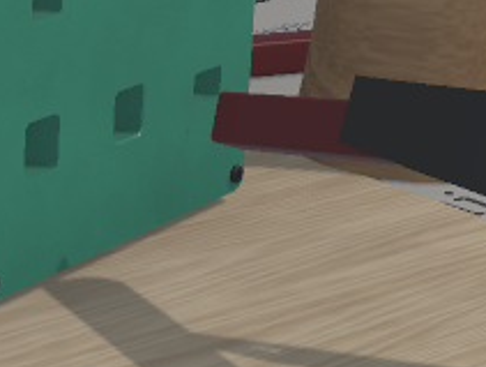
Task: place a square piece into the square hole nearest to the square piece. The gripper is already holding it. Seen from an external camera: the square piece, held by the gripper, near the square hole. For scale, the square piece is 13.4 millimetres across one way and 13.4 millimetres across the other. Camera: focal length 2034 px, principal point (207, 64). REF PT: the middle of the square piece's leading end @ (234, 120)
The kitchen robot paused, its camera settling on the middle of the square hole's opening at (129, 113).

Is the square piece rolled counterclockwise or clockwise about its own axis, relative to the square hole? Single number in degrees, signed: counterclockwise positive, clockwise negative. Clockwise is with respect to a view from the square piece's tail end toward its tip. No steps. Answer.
-21

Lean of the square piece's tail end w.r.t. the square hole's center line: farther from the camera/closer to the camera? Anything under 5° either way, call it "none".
closer

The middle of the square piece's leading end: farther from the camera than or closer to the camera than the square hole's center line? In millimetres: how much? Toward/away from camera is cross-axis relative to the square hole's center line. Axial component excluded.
closer, 2 mm

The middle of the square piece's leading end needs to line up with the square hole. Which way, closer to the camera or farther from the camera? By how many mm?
farther, 2 mm

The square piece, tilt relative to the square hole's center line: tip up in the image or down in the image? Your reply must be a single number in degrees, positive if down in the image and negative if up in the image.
5

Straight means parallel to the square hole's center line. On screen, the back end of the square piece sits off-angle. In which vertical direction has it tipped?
Up

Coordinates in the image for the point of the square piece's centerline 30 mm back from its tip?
(312, 127)

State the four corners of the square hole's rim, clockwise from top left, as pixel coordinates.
(116, 94), (145, 83), (142, 133), (113, 144)

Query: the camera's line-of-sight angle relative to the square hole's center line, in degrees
58°

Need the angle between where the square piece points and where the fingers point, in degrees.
30°

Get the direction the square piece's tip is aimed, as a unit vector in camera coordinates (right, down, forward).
[-0.62, -0.03, 0.78]

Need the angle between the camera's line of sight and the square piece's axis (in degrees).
39°

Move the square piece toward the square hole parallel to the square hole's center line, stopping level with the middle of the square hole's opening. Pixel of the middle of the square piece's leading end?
(130, 97)

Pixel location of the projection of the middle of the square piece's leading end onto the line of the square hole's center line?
(233, 137)
